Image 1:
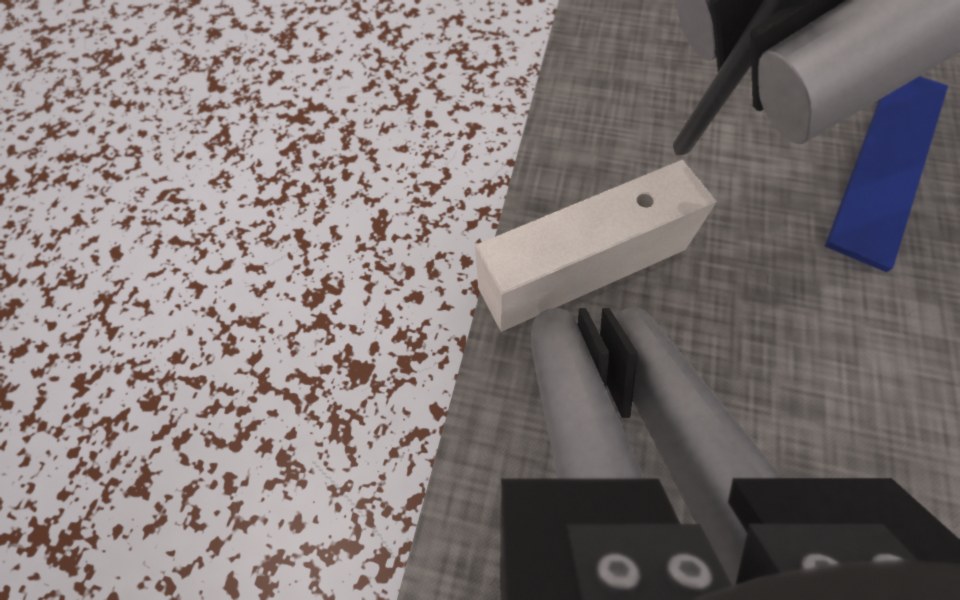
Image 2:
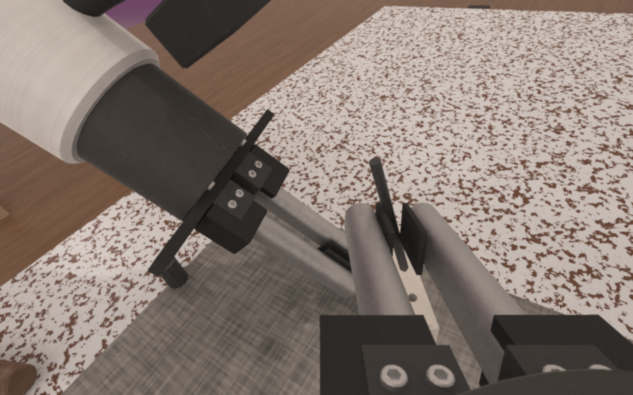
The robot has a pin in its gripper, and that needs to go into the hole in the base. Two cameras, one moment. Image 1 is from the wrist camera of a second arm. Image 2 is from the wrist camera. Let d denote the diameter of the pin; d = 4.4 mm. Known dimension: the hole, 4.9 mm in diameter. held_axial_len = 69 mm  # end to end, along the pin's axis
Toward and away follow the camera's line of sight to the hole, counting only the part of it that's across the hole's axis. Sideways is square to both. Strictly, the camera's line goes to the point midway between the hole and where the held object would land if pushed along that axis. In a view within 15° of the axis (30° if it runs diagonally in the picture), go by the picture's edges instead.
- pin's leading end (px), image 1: (678, 152)
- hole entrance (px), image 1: (645, 199)
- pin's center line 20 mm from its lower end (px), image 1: (714, 98)
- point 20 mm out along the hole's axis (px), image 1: (666, 152)
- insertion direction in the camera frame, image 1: [0.03, 0.42, 0.90]
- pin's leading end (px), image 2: (404, 270)
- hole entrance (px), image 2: (412, 297)
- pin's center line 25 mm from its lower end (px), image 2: (395, 238)
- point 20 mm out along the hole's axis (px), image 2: (414, 277)
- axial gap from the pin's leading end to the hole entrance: 25.5 mm
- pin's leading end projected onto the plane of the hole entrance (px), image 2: (403, 296)
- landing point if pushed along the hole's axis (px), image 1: (649, 213)
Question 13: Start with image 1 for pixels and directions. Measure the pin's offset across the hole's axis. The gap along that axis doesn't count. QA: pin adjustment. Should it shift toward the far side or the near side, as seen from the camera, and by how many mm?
Far side, 4.0 mm
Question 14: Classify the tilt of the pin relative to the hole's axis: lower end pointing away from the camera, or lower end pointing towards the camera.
away
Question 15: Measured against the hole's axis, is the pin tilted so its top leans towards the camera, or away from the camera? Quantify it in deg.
9° towards
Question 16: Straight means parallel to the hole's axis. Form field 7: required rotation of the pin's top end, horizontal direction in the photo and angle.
Left, 5°
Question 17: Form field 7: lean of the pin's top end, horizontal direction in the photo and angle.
Right, 5°
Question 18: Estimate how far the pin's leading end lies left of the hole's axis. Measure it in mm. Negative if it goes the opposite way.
-2.7
